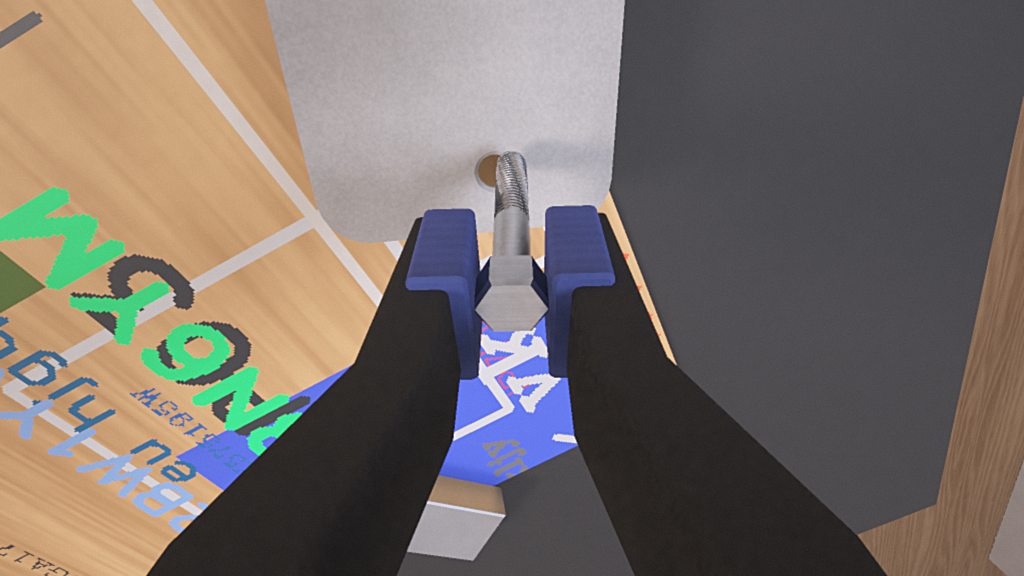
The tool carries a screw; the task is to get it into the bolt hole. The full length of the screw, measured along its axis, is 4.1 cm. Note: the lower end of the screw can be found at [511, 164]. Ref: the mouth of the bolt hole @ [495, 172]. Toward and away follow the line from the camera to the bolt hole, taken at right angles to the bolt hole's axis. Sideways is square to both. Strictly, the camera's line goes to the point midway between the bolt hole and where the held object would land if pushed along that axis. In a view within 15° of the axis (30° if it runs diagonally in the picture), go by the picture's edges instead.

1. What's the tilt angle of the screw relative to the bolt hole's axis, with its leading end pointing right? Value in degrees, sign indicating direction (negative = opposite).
14
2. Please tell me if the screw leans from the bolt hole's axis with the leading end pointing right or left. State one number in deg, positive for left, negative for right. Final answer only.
-14
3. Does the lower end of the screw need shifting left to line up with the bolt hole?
Yes
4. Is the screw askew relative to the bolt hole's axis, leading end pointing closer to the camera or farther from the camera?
Closer
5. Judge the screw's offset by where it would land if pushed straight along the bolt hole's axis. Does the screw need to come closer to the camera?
No.
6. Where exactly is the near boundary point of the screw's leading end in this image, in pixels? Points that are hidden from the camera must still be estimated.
[504, 152]
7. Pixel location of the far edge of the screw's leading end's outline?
[518, 175]
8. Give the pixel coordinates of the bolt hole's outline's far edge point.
[503, 186]
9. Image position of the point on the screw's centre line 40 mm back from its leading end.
[511, 302]
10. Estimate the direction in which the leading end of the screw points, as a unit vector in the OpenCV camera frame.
[0.00, -0.66, 0.75]
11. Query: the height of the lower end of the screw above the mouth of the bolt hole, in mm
5.5 mm
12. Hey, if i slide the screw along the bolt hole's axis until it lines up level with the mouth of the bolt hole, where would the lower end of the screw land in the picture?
[507, 157]
